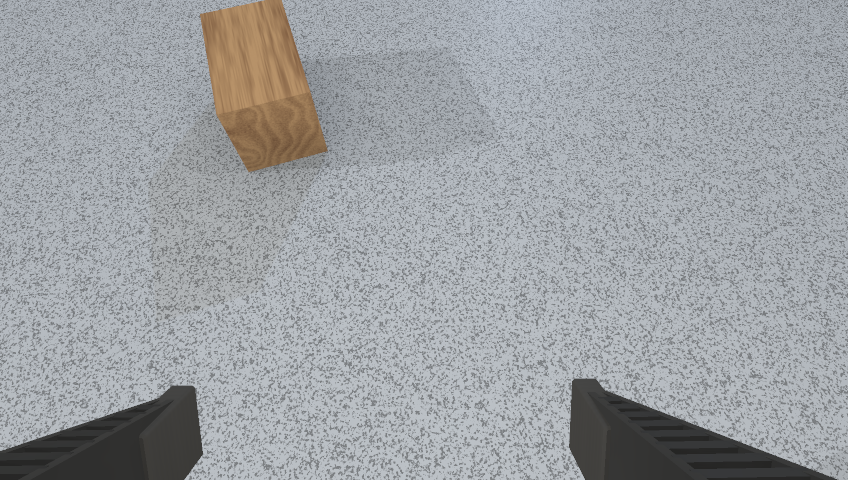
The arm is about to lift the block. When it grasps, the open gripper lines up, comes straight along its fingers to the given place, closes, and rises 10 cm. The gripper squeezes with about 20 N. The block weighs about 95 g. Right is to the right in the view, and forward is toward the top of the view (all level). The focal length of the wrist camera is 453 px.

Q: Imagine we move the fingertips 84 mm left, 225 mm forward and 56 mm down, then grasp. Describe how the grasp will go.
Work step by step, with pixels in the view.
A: Open fingertips: [191, 21] and [338, 18]
Their height above the table: 34 mm
Way in: clear.
The fingers overlap it by 19 mm from their tips.
Width at the pads: 49 mm
Once gripped, the pads press on it about 10° from head-on.
Weight: about 95 g
Center of mass: [264, 83]
The pads can hold that.
Answer: It's held firmly, and lifts cleanly.
